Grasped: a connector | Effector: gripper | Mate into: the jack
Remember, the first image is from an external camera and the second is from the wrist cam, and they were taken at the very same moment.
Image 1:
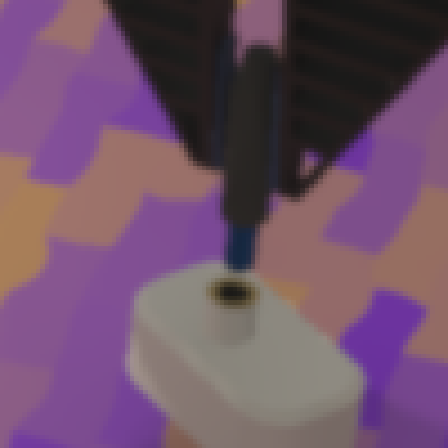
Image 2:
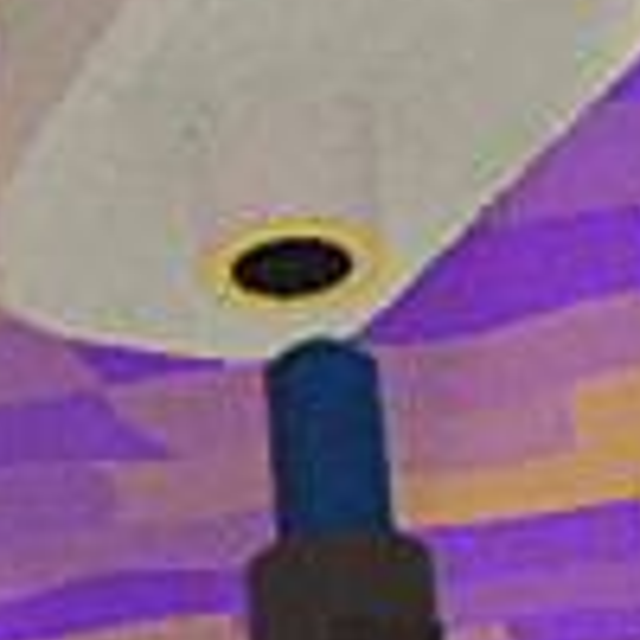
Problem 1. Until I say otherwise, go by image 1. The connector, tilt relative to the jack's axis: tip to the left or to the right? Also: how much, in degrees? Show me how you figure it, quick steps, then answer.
Tip at (239, 267)
30 mm back along its center line: (254, 117)
If it were straight, that would be at (259, 119)
The difference has a component of 5.3 px to the left
At about 6.13 px/mm, that's 5.3 / 6.13 = 0.9 mm
Its tail end leans asin(0.9 / 30) = 2° that way, so its tip points to the right
Final answer: Right, 2°
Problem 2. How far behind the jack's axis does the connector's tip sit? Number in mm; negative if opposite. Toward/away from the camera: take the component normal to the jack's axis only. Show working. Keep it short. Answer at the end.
Image 1: tip at (239, 267), jack at (233, 292)
Image 2: tip at (319, 357), jack at (291, 267)
Let g be the gap along the axis, d the offset away from image 1's camera, and s the offset to the right in image 1
s ≈ 0.4 mm
In image 1 it looks 4.5 mm out along the axis: 0.8 g + 0.6 d = 4.5
In image 2 it looks 0.9 mm across the axis (right is positive): 0.93 d + 0.35 s = 0.9
Solving: g = 5.0 mm, d = 0.8 mm
Final answer: 0.8
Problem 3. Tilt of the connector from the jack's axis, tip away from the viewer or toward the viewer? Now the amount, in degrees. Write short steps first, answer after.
If it were straight, the connector would be seen about 54° from end-on
It's seen about 54° from end-on
Its tail end leans 54 - 54 = 0°
Final answer: 0°
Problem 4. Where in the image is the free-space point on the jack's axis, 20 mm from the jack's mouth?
(246, 197)
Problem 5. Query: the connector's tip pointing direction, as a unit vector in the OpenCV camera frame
[0.02, 0.72, 0.69]
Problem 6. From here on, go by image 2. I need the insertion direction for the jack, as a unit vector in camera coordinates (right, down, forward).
[-0.07, -0.95, 0.29]
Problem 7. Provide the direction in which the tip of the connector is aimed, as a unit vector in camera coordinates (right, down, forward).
[-0.07, -0.95, 0.32]
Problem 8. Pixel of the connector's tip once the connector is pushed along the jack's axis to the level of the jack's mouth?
(311, 267)
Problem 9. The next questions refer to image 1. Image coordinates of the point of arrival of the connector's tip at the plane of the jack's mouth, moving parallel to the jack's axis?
(236, 290)
